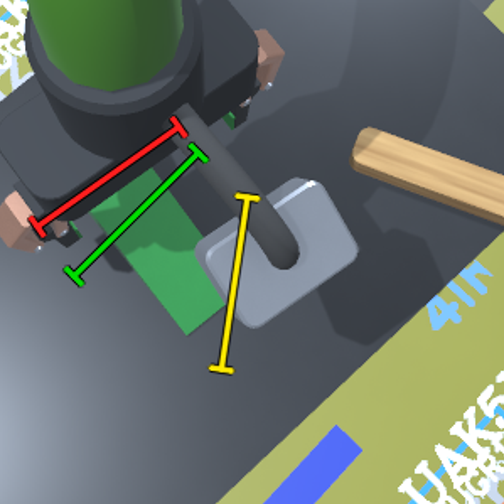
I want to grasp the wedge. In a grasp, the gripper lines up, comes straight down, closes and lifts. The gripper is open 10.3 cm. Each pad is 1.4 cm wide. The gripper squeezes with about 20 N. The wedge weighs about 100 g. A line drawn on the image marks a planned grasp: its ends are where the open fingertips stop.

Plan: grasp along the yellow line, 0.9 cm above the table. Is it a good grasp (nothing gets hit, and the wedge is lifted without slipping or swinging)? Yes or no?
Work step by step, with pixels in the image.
Open fingertips: (221, 369) and (247, 197)
Way in: clear.
The fingers overlap it by 0.1 cm from their tips.
They only catch its edge, so the first finger pushes it aside.
Answer: No
